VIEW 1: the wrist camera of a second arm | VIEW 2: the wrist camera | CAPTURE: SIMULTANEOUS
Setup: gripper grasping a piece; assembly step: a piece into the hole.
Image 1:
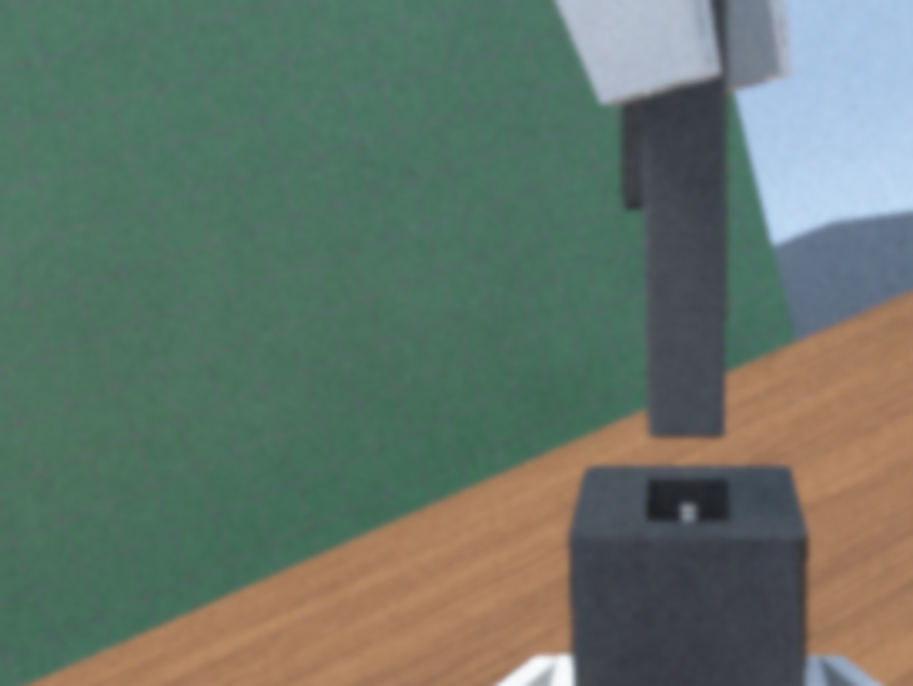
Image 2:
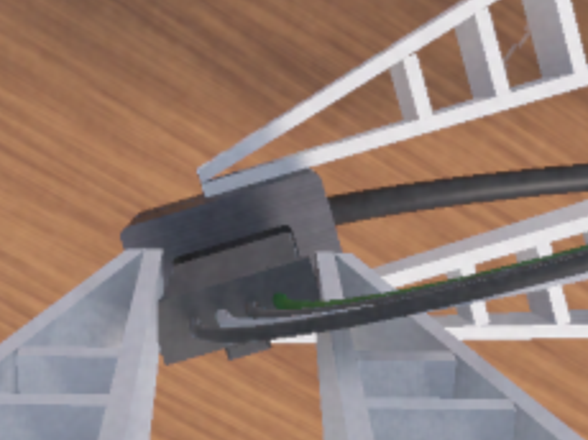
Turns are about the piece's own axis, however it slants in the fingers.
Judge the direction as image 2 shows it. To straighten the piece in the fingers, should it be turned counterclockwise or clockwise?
Clockwise
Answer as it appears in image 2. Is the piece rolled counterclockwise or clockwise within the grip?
Counterclockwise
